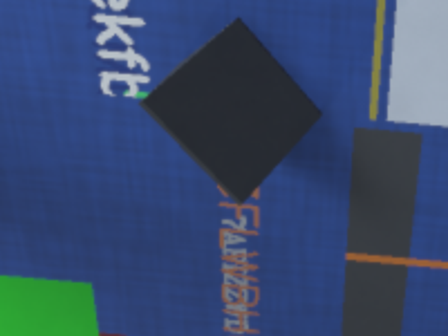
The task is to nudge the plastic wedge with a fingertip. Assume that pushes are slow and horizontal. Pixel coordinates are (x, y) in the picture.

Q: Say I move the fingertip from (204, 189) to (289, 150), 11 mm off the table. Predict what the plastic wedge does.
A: It slides, and turns counterclockwise by about 25° (seen from above).
